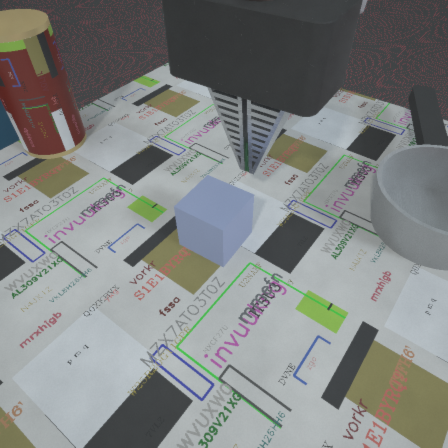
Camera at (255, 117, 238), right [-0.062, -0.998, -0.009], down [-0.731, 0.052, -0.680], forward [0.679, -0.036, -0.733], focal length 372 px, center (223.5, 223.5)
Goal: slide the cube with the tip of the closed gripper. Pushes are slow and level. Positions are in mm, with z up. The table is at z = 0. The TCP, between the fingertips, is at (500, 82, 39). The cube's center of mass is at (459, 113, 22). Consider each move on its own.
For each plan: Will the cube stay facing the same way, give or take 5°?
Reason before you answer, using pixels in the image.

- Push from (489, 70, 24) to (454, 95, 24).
Center of mass: (215, 220)
Path: (264, 191) to (238, 221)
Looking along the push, its line passes 17 mm left of the center of mass.
Pushing on the left turns it clockwise.
Answer: No.

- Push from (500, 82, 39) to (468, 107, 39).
Center of mass: (215, 220)
Path: (249, 169) to (222, 197)
The line of the push goes through the center of mass.
That leaves almost no lever to turn it.
Answer: Yes.

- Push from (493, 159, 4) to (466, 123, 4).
Center of mass: (215, 220)
Path: (162, 209) to (203, 229)
The line of the push goes through the center of mass.
That leaves almost no lever to turn it.
Answer: Yes.

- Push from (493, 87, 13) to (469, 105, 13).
Center of mass: (215, 220)
Path: (243, 197) to (224, 218)
The line of the push goes through the center of mass.
That leaves almost no lever to turn it.
Answer: Yes.

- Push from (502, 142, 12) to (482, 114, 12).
Center of mass: (215, 220)
Path: (181, 194) to (213, 209)
Looking along the push, its line passes 17 mm left of the center of mass.
Pushing on the left turns it clockwise.
Answer: No.
